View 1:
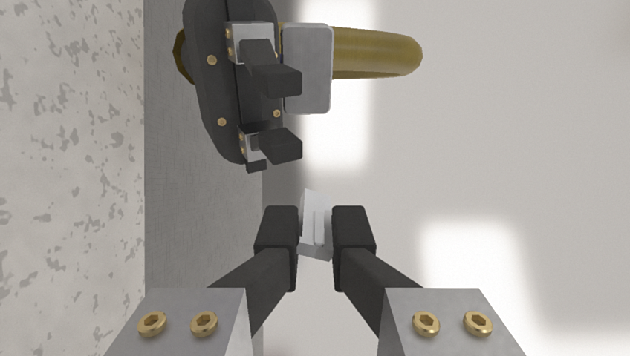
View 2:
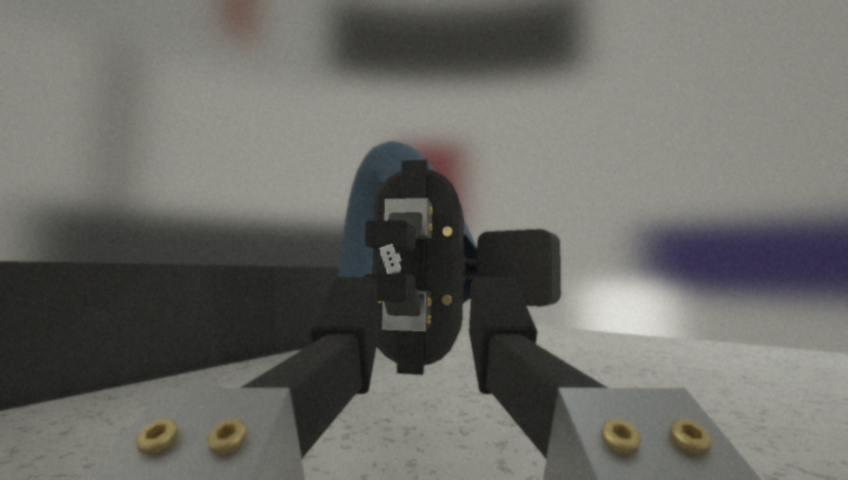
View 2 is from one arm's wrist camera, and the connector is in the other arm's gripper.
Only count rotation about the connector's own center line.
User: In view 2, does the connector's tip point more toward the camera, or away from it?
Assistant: Toward

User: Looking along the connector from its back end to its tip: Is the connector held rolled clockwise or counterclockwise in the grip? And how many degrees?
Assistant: Clockwise, 21°

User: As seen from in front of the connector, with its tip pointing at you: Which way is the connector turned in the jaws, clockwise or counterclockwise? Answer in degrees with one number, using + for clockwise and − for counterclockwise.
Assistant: -21

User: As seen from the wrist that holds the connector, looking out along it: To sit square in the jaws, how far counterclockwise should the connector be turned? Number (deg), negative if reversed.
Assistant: 21

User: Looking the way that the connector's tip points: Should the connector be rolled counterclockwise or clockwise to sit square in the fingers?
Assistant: Counterclockwise
